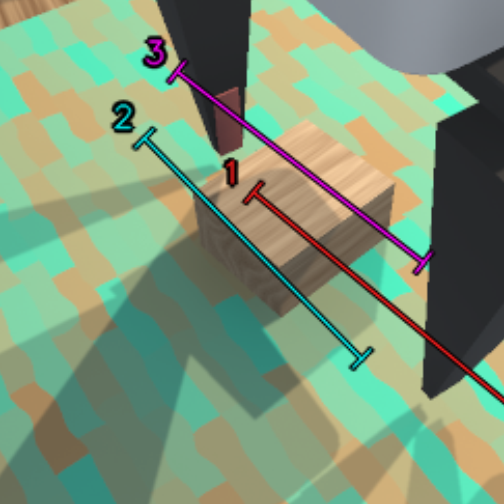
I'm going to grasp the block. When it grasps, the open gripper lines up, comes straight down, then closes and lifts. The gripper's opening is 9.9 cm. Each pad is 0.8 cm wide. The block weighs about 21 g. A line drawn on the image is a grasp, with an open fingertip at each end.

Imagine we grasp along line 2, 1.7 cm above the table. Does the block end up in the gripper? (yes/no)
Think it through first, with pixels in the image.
Open fingertips: (144, 138) and (361, 358)
Way in: clear.
The fingers overlap it by 0.6 cm from their tips.
Width at the pads: 3.5 cm
Once gripped, the pads press on it head-on.
Weight: about 21 g
Center of mass: (294, 215), 2.0 cm horizontally from the middle of where it's gripped
The pads can hold that.
Answer: yes
